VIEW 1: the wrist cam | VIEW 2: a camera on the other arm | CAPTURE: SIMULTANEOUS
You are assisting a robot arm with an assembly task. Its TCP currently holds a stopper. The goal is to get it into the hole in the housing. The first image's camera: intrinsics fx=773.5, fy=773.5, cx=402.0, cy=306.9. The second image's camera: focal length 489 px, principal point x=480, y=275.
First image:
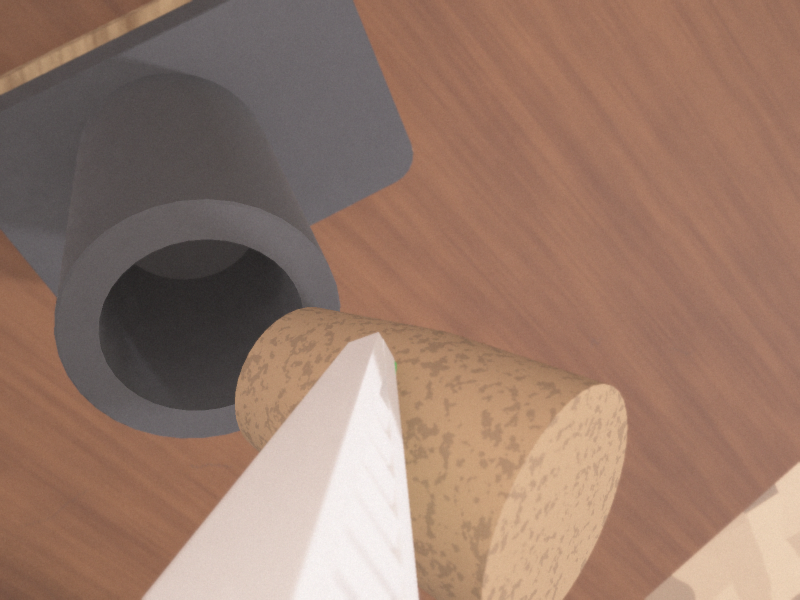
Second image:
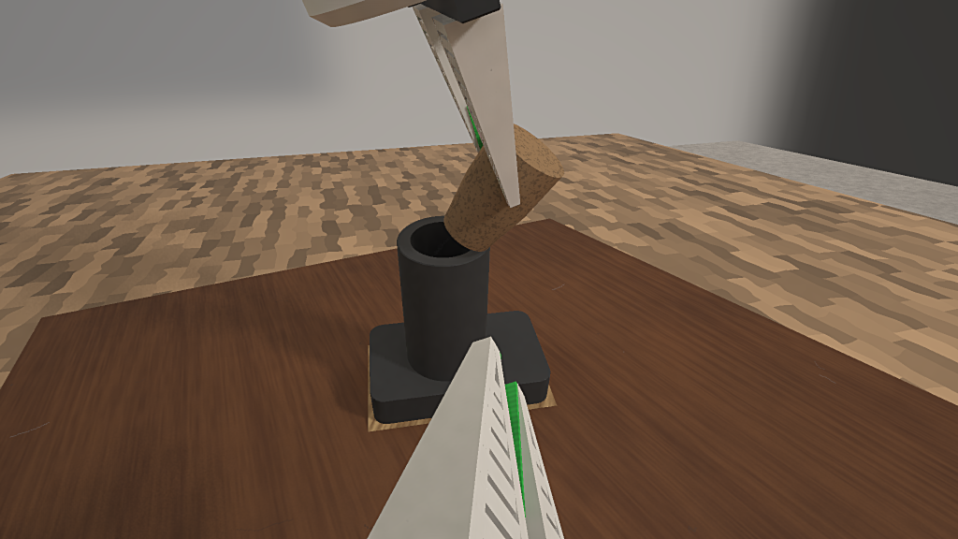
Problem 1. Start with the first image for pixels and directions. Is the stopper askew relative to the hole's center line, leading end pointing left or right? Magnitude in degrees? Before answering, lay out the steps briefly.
Leading end at x=296, y=380
30 mm back along its center line: x=455, y=460
If it were straight, that would be at x=343, y=524
The difference has a component of 129.0 px right
At about 8.08 px/mm, that's 129.0 / 8.08 = 16.0 mm
Its back end leans asin(16.0 / 30) = 32° that way, so its leading end points left
Answer: 32° left
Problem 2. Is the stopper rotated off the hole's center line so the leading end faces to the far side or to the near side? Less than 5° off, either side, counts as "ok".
ok
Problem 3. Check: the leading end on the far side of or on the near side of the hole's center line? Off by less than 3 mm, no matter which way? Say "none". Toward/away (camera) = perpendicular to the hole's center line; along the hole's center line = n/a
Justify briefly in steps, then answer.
The first image: leading end at x=296, y=380, hole at x=205, y=330
The second image: leading end at x=466, y=231, hole at x=443, y=238
Let g be the gap along the axis, d the offset away from the first image's camera, and s the offset to the right in the first image
s ≈ 11.3 mm
In the first image it looks 9.7 mm out along the axis: 0.53 g + 0.85 d - 0.08 s = 9.7
In the second image it looks 2.9 mm out along the axis: 0.84 g - 0.53 d - 0.09 s = 2.9
Solving: g = 9.0 mm, d = 6.9 mm
Answer: far side
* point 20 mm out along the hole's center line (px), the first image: x=218, y=409
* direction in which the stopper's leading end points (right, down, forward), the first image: [-0.76, -0.28, 0.59]
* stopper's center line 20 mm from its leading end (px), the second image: x=493, y=197
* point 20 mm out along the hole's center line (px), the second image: x=442, y=199
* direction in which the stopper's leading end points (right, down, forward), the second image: [-0.55, 0.64, 0.53]
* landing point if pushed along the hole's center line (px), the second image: x=466, y=249
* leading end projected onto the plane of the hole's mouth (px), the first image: x=286, y=348
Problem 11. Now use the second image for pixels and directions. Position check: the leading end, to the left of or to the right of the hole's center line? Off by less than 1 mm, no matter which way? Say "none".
right
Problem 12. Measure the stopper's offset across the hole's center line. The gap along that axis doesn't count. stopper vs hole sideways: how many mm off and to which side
10.2 mm, right
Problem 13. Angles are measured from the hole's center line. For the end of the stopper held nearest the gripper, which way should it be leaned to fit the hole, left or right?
left
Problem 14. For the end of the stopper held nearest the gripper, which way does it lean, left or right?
right
